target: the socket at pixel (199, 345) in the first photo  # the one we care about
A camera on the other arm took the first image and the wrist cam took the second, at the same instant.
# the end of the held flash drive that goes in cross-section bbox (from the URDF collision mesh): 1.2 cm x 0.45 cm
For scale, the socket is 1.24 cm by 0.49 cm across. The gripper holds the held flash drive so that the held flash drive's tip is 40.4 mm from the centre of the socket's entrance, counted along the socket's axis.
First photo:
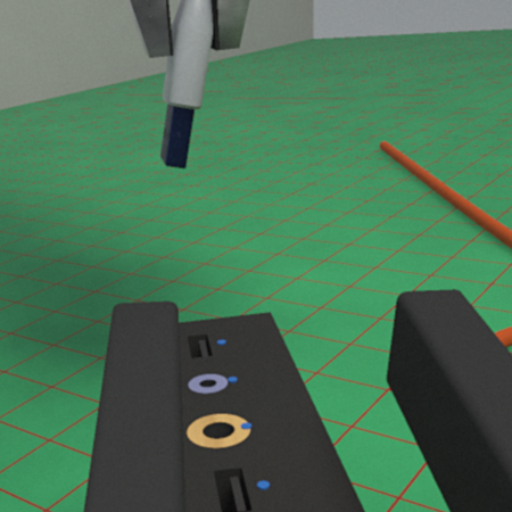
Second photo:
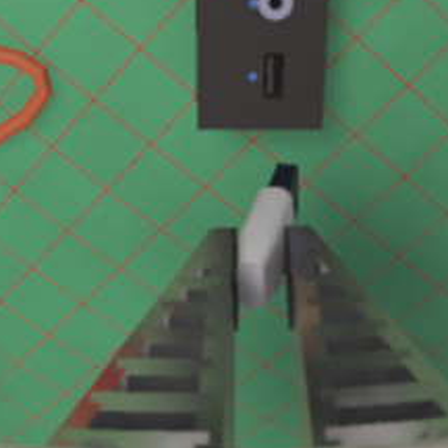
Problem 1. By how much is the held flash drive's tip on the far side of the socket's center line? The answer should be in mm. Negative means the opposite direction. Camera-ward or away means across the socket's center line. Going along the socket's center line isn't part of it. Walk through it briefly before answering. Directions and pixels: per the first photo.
The first photo: tip at [172, 163], socket at [199, 345]
The second photo: tip at [288, 187], socket at [273, 76]
Let g be the gap along the axis, d the offset away from the first photo's camera, and s the offset to the right in the first photo
s ≈ -2.3 mm
In the first photo it looks 40.0 mm out along the axis: 0.91 g + 0.42 d = 40.0
In the second photo it looks 23.4 mm out along the axis: 0.39 g + 0.91 d - 0.14 s = 23.4
Solving: g = 40.2 mm, d = 8.1 mm
So: 8.1
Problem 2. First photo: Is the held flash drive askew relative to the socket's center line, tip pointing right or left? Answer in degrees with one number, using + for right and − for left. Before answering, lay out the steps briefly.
Tip at [172, 163]
30 mm back along its center line: [194, 8]
If it were straight, that would be at [157, 6]
The difference has a component of 37.1 px right
At about 5.03 px/mm, that's 37.1 / 5.03 = 7.4 mm
Its tail end leans asin(7.4 / 30) = 14° that way, so its tip points left
So: -14
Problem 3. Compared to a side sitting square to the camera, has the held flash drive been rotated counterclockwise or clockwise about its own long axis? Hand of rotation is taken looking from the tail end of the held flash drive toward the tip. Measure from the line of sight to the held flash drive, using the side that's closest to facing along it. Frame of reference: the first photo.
Counterclockwise
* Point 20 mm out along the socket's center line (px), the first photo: [192, 264]
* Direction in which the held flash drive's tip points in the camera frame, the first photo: [-0.15, 0.89, 0.44]
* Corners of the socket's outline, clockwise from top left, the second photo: [264, 53], [284, 53], [282, 98], [263, 98]
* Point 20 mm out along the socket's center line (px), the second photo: [276, 110]
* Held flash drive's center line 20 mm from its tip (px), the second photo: [266, 244]
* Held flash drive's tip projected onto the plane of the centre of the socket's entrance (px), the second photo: [280, 105]
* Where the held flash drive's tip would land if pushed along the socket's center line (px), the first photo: [188, 332]
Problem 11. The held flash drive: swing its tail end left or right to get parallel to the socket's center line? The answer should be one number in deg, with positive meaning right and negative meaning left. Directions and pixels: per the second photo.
15
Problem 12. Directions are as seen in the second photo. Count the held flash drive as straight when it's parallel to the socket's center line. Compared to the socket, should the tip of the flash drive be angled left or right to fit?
Left.
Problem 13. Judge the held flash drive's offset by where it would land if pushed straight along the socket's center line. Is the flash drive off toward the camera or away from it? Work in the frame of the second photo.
away
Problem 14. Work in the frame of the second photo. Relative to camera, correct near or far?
Near
